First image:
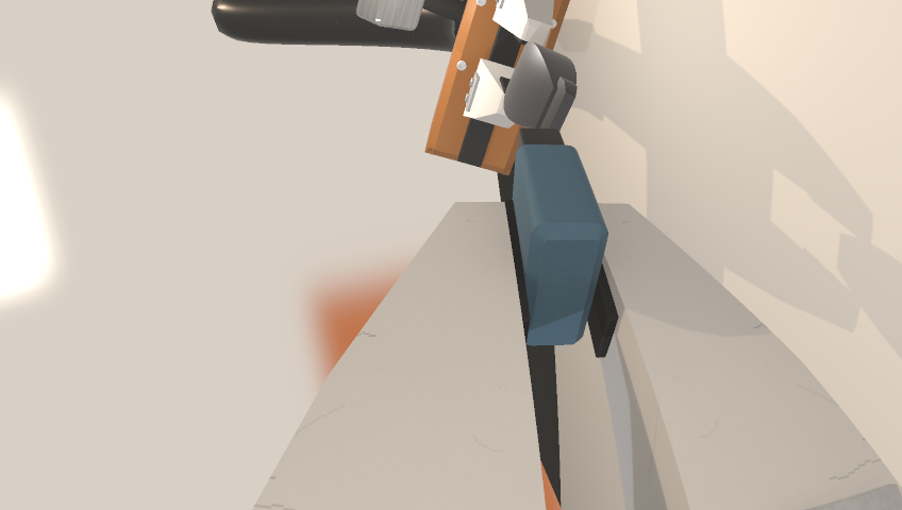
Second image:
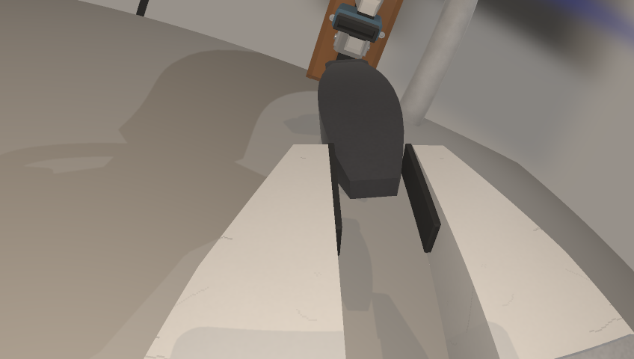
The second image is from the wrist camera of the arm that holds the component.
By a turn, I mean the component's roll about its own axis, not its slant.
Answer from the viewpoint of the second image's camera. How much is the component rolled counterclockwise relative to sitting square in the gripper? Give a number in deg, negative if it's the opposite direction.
+5

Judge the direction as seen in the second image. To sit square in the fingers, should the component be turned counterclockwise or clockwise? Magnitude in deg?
clockwise, 5 degrees

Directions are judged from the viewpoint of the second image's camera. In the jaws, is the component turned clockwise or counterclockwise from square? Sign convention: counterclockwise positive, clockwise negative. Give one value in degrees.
+5

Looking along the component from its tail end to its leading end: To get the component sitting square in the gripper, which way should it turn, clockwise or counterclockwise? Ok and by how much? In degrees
clockwise, 5 degrees
